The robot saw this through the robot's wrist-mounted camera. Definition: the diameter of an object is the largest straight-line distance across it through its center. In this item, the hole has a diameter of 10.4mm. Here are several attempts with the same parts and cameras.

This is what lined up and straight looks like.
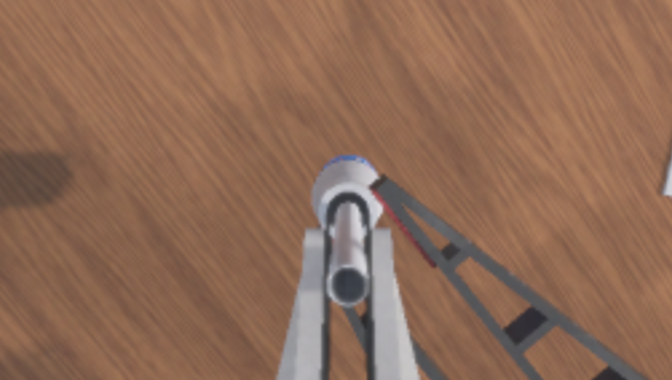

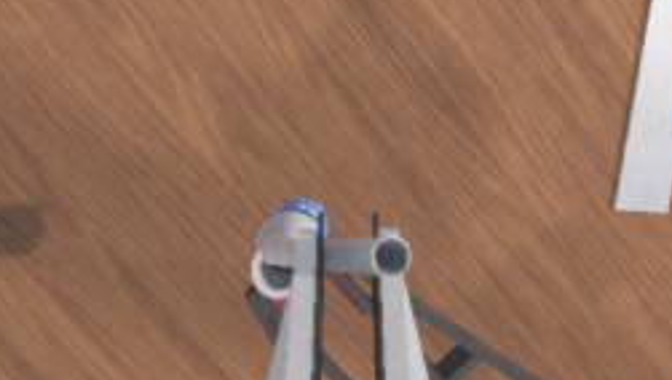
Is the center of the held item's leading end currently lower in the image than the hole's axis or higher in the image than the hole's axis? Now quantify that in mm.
higher, 8.0 mm

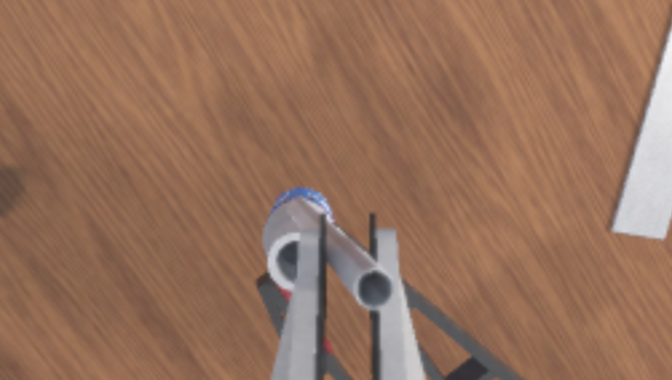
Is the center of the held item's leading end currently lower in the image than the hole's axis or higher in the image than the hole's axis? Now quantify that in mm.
higher, 13.6 mm

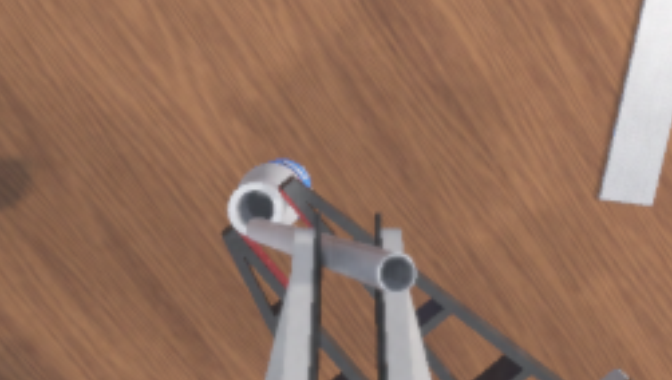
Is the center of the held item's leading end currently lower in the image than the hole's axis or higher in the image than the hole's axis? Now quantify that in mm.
lower, 2.5 mm

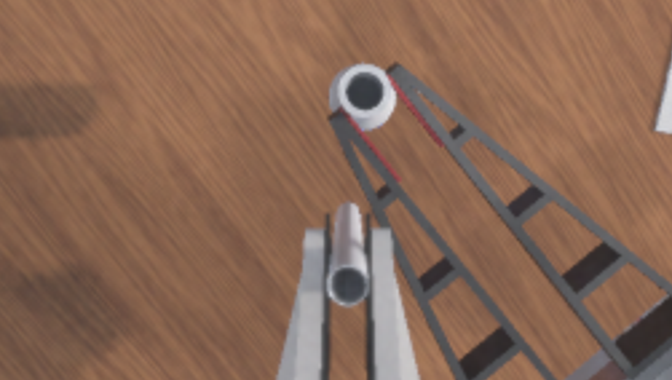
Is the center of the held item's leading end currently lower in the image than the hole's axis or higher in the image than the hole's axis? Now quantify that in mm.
lower, 30.2 mm

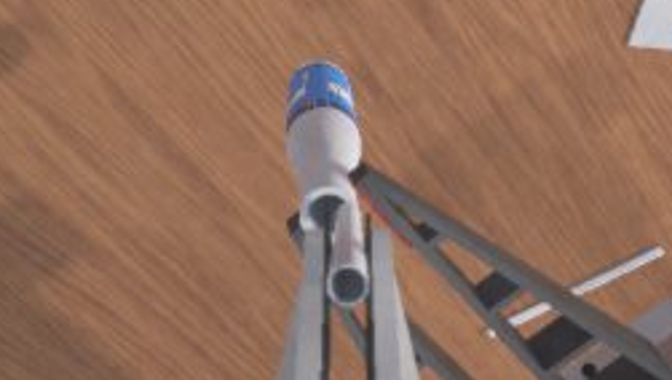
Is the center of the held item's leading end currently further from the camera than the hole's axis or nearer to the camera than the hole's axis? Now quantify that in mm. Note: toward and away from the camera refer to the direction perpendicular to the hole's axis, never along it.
nearer, 0.1 mm

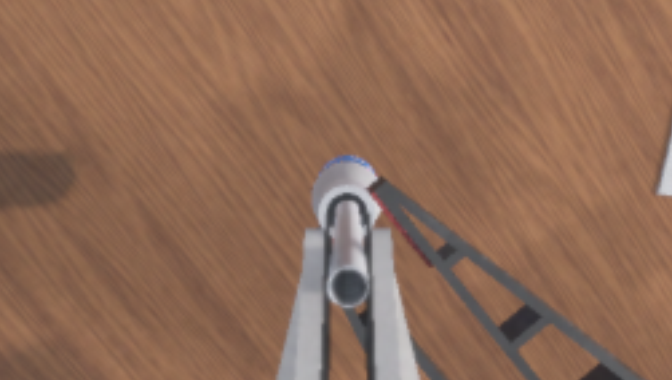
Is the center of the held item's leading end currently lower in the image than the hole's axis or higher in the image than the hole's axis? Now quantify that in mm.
higher, 1.5 mm

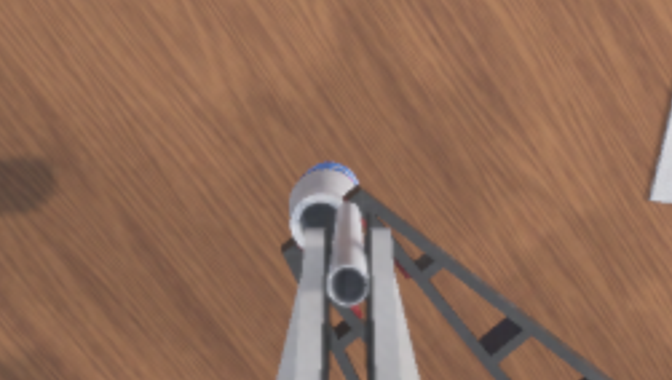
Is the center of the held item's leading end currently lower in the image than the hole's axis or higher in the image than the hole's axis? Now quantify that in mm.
higher, 2.6 mm
